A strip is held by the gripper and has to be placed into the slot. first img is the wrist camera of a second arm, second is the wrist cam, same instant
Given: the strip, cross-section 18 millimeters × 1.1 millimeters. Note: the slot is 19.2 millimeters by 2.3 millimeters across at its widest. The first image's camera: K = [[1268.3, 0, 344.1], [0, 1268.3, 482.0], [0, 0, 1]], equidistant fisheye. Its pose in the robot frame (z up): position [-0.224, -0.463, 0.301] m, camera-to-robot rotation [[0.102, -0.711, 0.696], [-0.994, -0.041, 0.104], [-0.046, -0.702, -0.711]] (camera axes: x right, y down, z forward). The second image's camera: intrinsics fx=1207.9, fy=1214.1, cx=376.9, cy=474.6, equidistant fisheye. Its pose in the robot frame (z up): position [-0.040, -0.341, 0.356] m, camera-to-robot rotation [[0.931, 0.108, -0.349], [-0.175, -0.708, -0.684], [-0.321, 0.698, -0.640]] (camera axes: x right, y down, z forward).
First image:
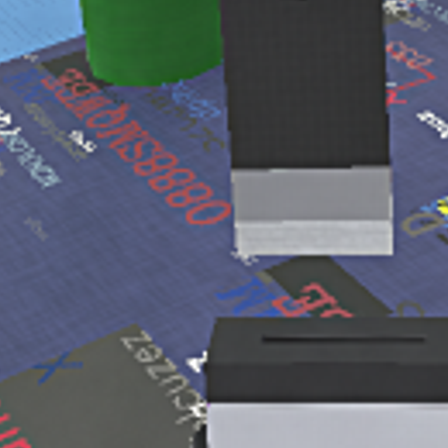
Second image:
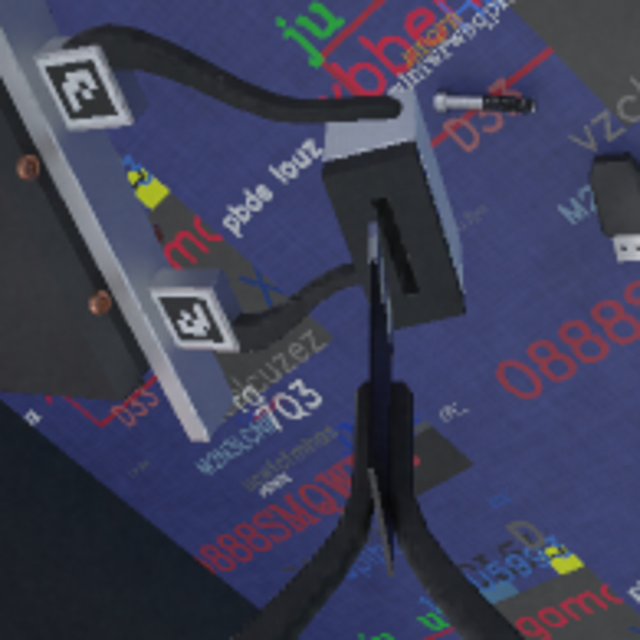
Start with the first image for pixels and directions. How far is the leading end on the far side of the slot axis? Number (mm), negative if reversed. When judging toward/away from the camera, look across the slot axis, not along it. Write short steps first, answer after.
The first image: leading end at (315, 253), slot at (344, 338)
The second image: leading end at (381, 273), slot at (396, 248)
Let g be the gap along the axis, d the offset away from the first image's camera, and s the offset to the right in the first image
s ≈ -3.4 mm
In the first image it looks 9.8 mm out along the axis: 0.93 g + 0.36 d = 9.8
In the second image it looks -2.3 mm across the axis (right is positive): 0.96 d + 0.28 s = -2.3
Solving: g = 11.1 mm, d = -1.4 mm
So: -1.4

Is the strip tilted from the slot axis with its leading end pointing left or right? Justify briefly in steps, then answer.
Leading end at (315, 253)
20 mm back along its center line: (305, 80)
If it were straight, that would be at (313, 80)
The difference has a component of 8.9 px left
At about 9.14 px/mm, that's 8.9 / 9.14 = 1.0 mm
Its tail end leans asin(1.0 / 20) = 3° that way, so its leading end points right
So: right

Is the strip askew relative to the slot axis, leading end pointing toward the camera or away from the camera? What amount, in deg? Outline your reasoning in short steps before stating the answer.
If it were straight, the strip would be seen about 73° from end-on
It's seen about 74° from end-on
Its tail end leans 74 - 73 = 1° away from the camera, so its leading end points toward the camera
So: toward, 1°

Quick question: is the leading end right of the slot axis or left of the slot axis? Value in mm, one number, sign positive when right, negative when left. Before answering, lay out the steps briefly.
Leading end at (315, 253), slot at (344, 338)
Gap along the axis ≈ 11.0 mm
Pushed straight in, it lands at (316, 343)
Its miss has a component of 28.6 px left
Scale that way ≈ 8.5 px/mm
Offset = 28.6 / 8.5 = 3.4 mm
So: -3.4

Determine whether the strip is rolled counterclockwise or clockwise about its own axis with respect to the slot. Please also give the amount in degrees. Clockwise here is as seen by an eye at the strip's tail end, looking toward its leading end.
clockwise, 8°

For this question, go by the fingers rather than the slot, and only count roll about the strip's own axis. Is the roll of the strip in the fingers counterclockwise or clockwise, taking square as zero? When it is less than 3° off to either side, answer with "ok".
counterclockwise
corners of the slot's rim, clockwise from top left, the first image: (264, 335), (425, 335), (426, 342), (263, 342)
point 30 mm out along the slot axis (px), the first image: (344, 87)
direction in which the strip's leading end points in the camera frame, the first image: [0.05, 0.90, 0.44]
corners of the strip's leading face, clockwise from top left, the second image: (369, 223), (377, 222), (393, 321), (386, 322)
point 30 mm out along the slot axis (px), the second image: (396, 367)
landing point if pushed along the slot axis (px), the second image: (382, 233)
